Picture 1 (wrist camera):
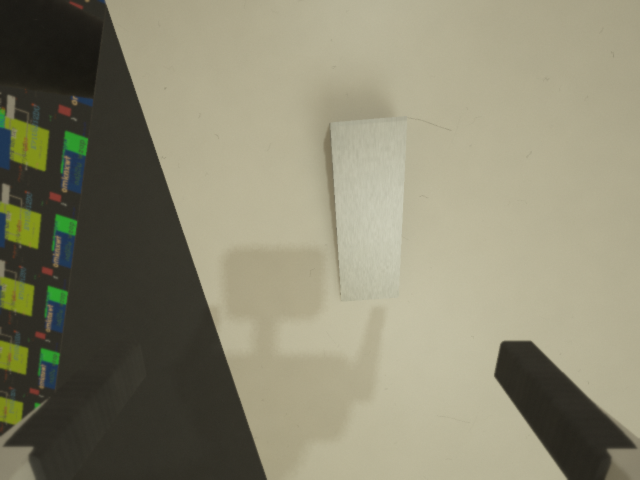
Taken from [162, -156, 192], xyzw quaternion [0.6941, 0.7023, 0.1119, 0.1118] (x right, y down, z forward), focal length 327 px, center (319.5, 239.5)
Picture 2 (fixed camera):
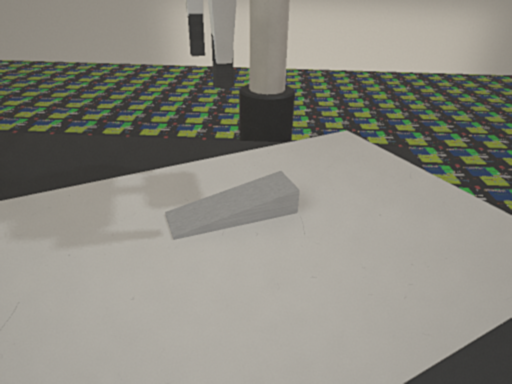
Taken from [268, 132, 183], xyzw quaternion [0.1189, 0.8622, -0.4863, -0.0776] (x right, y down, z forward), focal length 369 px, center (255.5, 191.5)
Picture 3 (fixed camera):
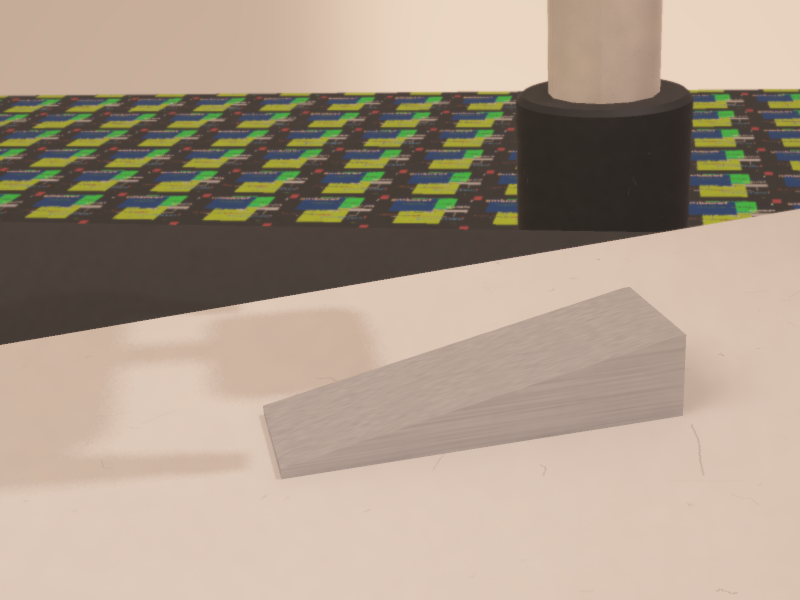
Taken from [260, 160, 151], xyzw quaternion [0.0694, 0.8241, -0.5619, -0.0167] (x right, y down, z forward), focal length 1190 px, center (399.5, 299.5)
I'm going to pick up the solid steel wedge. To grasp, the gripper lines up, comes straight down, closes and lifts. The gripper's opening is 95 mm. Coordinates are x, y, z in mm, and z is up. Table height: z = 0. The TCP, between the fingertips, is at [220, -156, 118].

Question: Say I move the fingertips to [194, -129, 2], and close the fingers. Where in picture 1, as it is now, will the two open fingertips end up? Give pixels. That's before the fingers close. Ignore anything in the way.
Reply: [285, 190] and [449, 191]

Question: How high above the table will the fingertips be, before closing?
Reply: 2 mm

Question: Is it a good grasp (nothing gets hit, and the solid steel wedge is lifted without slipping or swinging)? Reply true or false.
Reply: true

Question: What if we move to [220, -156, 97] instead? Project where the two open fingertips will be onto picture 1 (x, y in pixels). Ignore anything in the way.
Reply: [175, 317] and [464, 318]

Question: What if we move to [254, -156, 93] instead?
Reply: [192, 391] and [445, 391]

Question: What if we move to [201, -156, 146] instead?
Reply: [41, 371] and [601, 372]
